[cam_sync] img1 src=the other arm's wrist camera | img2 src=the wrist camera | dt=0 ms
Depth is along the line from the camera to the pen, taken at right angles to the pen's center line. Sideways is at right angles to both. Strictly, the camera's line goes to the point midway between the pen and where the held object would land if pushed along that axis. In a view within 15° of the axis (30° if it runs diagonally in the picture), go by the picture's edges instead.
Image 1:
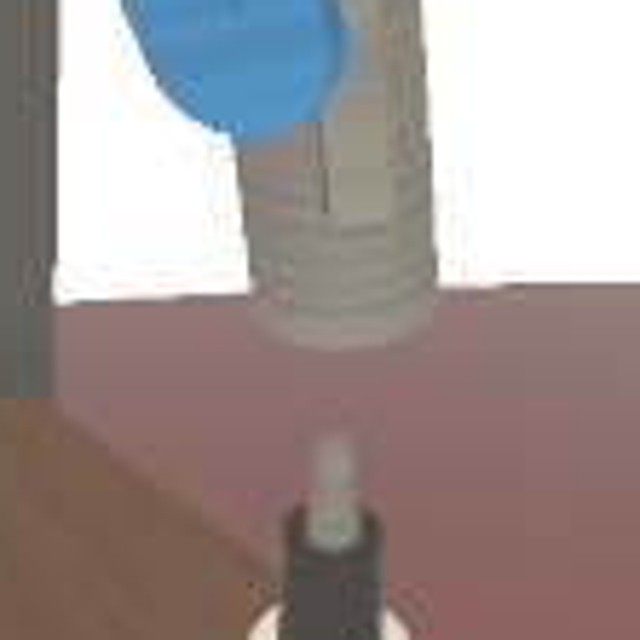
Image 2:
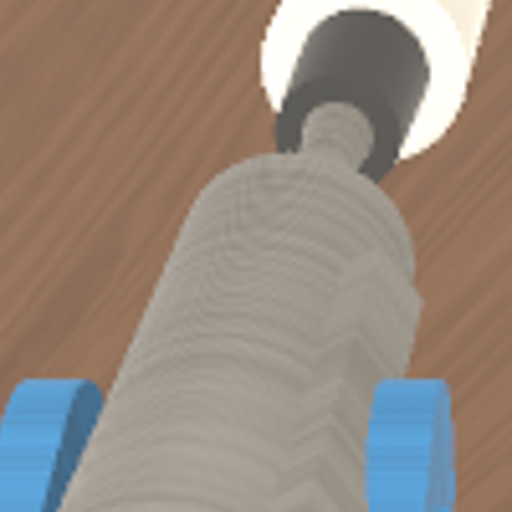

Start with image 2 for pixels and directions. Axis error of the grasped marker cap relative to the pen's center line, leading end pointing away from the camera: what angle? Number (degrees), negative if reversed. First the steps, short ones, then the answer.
If it were straight, the grasped marker cap would be seen about 24° from end-on
It's seen about 29° from end-on
Its rear end leans 29 - 24 = 5° away from the camera, so its leading end points towards the camera
Final answer: -5

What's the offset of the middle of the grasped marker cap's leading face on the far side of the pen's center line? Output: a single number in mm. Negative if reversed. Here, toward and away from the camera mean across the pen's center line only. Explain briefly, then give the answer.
Image 2: leading end at (298, 254), pen at (318, 184)
Image 1: leading end at (345, 302), pen at (334, 445)
Let g be the gap along the axis, d the offset away from image 2's camera, and s the offset to the right in image 2
s ≈ 0.5 mm
In image 2 it looks 4.5 mm out along the axis: 0.38 g + 0.92 d = 4.5
In image 1 it looks 11.0 mm out along the axis: 0.78 g + 0.41 d - 0.47 s = 11.0
Solving: g = 15.1 mm, d = -1.4 mm
Final answer: -1.4
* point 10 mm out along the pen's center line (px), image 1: (336, 346)
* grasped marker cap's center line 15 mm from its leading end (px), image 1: (329, 123)
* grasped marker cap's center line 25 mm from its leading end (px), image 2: (223, 472)
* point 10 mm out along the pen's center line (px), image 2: (296, 240)
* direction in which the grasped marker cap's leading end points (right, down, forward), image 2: [0.02, -0.45, 0.89]
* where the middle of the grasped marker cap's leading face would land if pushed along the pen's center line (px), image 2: (332, 169)
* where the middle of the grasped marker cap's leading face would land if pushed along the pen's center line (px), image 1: (342, 455)

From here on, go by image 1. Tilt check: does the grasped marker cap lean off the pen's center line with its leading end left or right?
right
